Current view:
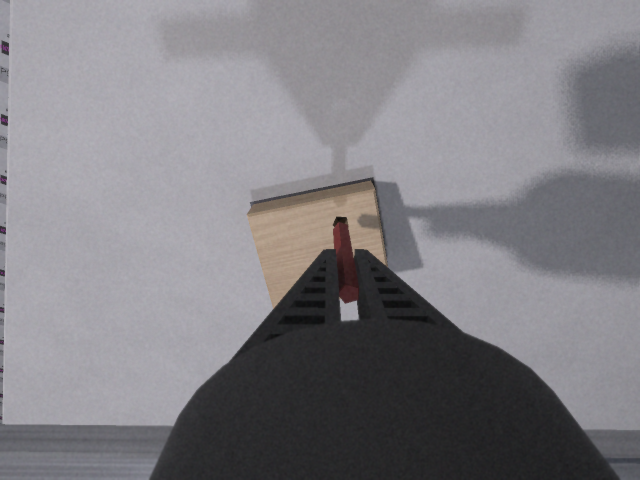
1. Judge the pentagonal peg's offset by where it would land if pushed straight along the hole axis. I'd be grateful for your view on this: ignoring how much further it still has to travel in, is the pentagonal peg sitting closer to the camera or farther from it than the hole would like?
closer
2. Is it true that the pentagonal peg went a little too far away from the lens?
No
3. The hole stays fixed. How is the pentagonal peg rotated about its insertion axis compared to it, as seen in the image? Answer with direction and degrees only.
clockwise 11 degrees
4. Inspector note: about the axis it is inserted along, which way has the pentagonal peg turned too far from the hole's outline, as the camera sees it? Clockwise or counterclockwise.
clockwise
